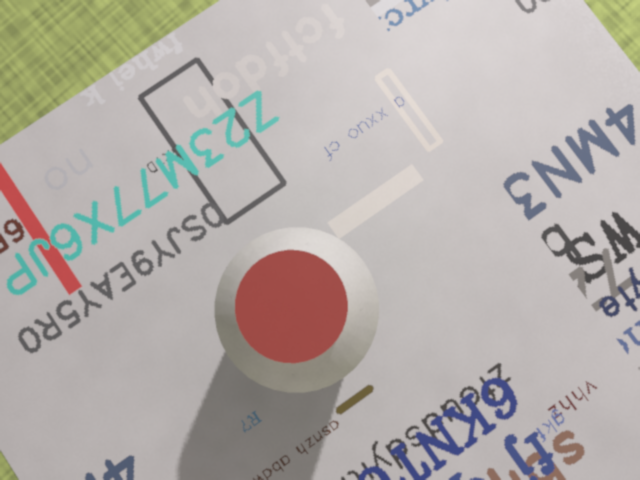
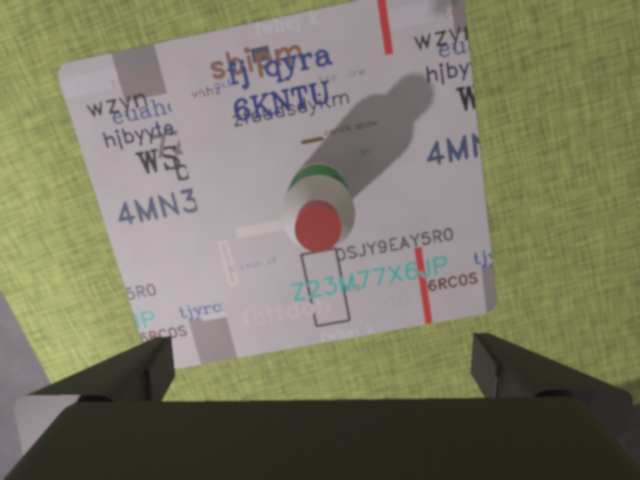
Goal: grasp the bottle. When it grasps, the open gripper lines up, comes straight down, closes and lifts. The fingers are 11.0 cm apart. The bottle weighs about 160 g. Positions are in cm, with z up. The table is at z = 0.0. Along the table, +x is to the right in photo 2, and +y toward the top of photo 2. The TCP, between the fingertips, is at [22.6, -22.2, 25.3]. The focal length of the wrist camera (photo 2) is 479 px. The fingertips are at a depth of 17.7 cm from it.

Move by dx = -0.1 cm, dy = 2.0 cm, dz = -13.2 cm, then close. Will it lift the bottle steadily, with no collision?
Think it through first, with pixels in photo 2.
Open fingertips: [232, 223] and [408, 220]
Their height above the table: 12.0 cm
Way in: clear.
The fingers overlap it by 1.7 cm from their tips.
Width at the pads: 2.7 cm
Once gripped, the pads press on it head-on.
Weight: about 160 g
Center of mass: [318, 204], 0.1 cm horizontally from the middle of where it's gripped
The pads can hold that.
Answer: Yes.
